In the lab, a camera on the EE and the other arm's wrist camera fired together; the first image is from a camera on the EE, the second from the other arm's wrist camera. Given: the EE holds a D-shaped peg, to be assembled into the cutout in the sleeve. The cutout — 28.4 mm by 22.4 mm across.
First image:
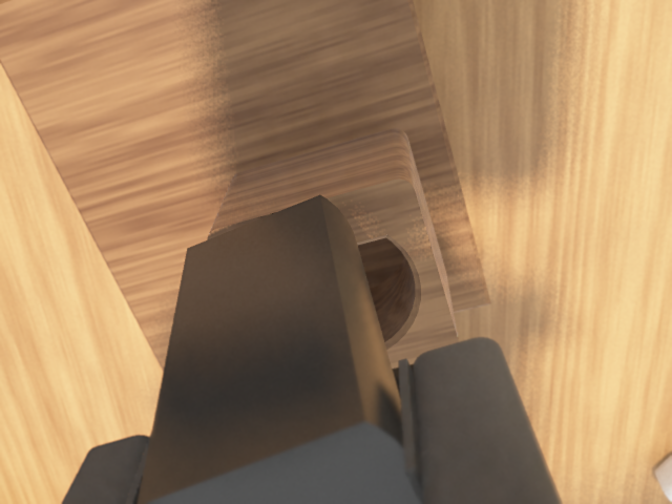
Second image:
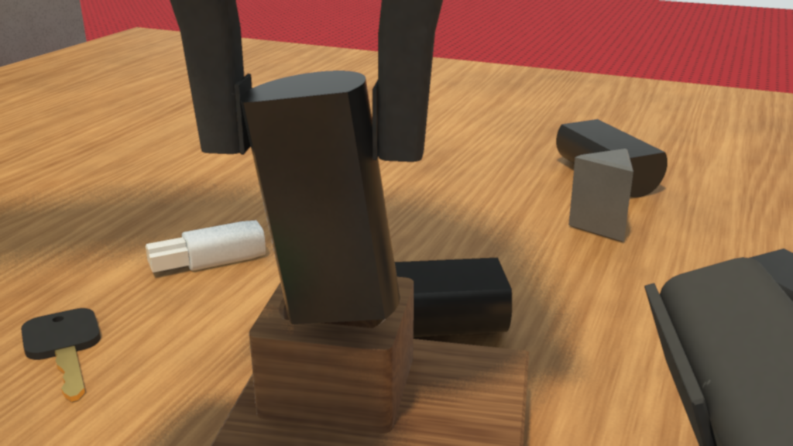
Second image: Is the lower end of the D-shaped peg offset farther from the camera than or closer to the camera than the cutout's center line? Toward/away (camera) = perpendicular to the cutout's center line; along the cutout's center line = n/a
Closer

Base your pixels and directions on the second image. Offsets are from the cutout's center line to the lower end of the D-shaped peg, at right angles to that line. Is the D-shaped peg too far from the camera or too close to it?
Too close to the camera, by 15 mm.

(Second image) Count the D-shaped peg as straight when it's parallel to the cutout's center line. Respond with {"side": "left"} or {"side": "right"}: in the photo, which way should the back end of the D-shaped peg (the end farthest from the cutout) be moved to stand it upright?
{"side": "right"}

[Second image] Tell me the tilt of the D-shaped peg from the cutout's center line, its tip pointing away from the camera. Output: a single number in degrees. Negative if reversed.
-2

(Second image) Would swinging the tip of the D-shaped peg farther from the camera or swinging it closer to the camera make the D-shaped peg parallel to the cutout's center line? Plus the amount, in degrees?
Farther, 2°

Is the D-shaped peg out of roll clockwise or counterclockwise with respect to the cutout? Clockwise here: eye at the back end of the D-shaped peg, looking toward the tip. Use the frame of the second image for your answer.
Counterclockwise

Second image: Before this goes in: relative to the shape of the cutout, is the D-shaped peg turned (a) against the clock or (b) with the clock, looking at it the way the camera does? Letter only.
a

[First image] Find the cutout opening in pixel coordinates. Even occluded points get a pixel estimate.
[336, 294]

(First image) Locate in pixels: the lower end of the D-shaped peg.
[273, 262]

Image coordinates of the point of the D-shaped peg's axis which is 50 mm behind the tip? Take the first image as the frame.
[282, 480]

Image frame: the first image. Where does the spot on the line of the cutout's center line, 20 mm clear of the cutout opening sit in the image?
[331, 361]

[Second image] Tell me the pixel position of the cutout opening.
[335, 305]

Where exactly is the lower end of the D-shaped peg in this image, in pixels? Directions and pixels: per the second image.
[344, 305]

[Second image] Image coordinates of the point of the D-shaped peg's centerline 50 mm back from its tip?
[307, 111]

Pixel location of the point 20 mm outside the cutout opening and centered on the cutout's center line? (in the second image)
[333, 239]

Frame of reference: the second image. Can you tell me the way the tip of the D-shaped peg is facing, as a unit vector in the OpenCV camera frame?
[0.14, 0.91, 0.40]

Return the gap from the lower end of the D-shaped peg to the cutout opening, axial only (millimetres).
9 mm

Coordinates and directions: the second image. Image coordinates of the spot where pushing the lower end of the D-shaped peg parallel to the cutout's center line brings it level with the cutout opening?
[345, 336]

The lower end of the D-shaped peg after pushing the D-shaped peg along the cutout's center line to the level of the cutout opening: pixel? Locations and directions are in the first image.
[279, 237]
